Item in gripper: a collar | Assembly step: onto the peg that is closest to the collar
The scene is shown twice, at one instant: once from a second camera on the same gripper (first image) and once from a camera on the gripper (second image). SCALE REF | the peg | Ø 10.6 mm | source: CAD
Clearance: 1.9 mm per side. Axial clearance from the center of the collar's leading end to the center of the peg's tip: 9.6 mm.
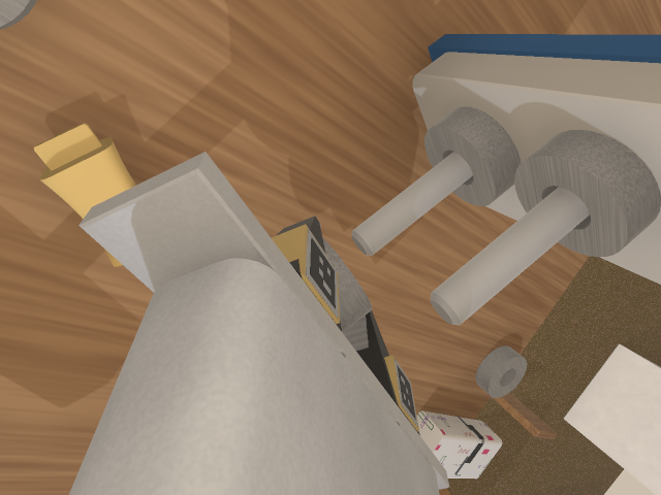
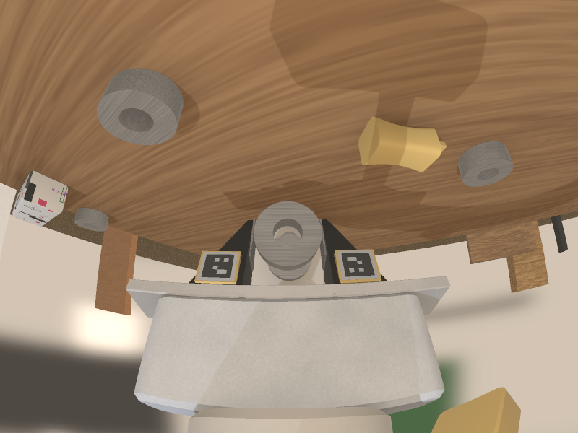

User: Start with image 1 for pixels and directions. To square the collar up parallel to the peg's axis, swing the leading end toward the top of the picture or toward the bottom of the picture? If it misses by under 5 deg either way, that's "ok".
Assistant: ok
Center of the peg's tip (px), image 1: (359, 245)
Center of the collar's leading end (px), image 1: (341, 268)
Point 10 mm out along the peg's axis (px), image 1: (335, 264)
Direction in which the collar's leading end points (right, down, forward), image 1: [0.80, -0.59, 0.12]
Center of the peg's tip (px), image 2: (289, 240)
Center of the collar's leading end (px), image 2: (287, 239)
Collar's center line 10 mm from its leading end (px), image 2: (287, 233)
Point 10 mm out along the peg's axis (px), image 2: (289, 234)
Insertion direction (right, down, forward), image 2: [0.00, 0.35, 0.94]
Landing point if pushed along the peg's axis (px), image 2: (287, 243)
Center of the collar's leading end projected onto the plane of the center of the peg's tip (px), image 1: (363, 250)
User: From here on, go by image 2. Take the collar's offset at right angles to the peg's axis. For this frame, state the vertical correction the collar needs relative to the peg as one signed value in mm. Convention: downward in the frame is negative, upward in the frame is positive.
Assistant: +2.3 mm
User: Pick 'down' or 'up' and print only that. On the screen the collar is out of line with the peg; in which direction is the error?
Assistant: down
